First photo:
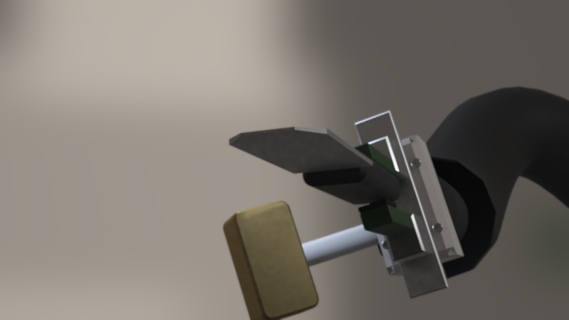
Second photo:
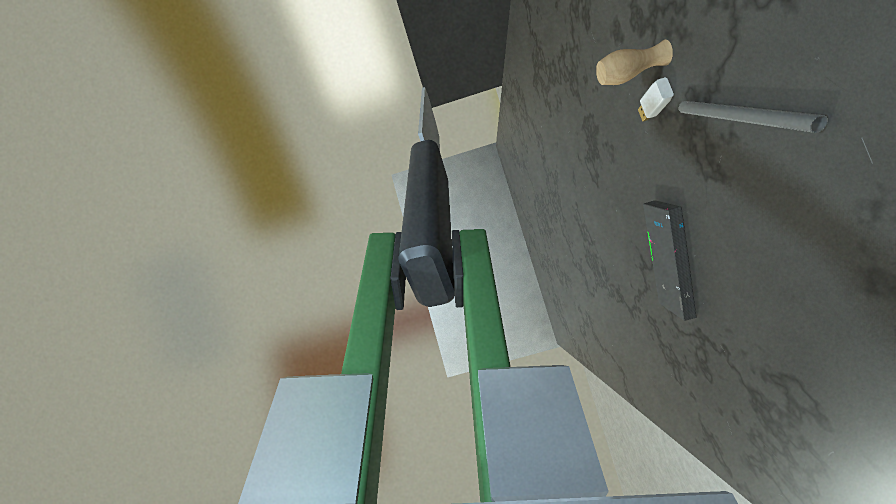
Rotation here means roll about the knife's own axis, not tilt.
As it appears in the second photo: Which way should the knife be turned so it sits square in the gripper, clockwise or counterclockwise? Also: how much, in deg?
14° clockwise
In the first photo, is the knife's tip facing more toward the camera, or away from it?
toward
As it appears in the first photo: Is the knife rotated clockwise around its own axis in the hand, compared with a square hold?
yes
